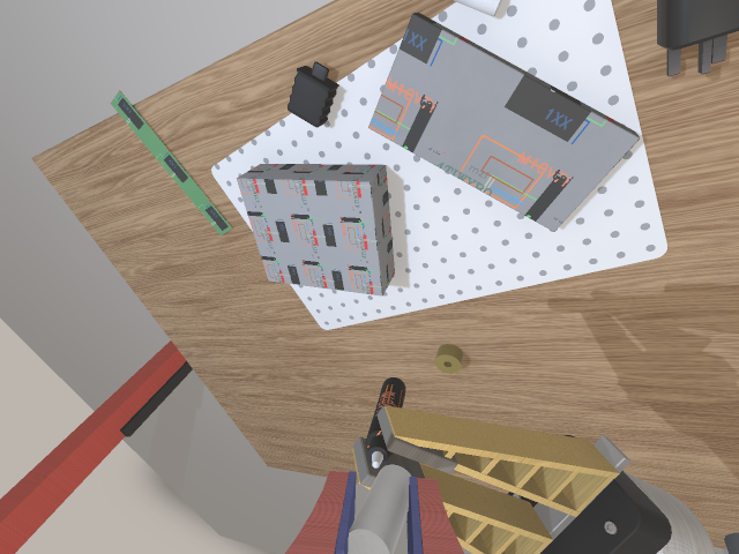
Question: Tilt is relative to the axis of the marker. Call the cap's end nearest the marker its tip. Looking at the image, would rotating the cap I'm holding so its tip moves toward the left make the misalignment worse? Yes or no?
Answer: No
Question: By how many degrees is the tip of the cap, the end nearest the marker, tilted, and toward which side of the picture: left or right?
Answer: 10° to the right
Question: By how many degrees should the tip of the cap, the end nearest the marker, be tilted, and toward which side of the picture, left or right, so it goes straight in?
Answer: 10° to the left
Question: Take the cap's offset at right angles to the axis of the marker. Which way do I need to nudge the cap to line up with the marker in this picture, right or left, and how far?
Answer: Left, 8.5 mm
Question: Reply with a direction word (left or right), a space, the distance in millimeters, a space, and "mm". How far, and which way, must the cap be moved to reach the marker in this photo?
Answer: left 8.5 mm
